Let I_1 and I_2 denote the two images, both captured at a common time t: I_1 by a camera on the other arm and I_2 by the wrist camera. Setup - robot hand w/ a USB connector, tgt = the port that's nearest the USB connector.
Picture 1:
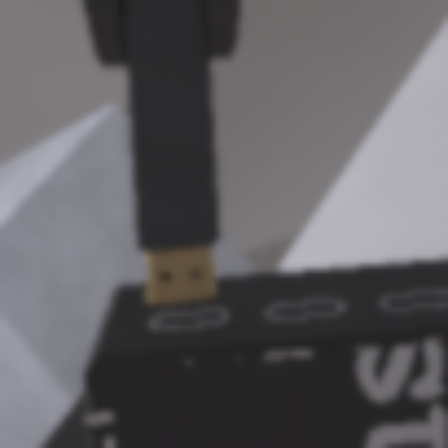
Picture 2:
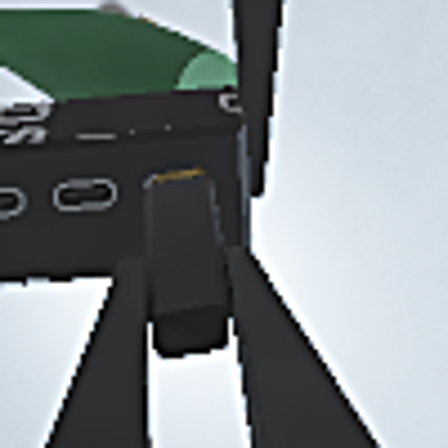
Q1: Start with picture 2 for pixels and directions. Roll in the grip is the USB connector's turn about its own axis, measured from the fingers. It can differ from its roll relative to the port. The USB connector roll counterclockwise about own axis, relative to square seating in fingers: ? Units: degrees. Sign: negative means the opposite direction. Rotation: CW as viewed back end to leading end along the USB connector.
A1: 5

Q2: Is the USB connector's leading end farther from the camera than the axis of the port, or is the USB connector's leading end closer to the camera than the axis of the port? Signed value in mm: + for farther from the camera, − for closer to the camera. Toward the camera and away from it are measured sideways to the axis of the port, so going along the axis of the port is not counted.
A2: -3

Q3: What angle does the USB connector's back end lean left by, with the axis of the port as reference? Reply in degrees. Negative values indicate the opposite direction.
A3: 0

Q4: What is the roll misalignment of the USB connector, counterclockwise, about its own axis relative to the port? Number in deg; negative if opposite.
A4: 5
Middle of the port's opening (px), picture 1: (189, 319)
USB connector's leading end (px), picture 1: (182, 298)
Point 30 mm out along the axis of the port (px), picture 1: (174, 83)
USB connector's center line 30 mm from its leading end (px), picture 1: (168, 57)
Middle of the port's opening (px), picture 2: (176, 186)
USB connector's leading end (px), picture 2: (178, 179)
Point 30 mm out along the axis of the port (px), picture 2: (184, 276)
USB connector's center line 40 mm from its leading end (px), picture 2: (189, 308)
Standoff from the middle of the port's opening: 4 mm
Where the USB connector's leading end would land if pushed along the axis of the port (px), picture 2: (177, 169)
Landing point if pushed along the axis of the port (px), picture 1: (184, 329)
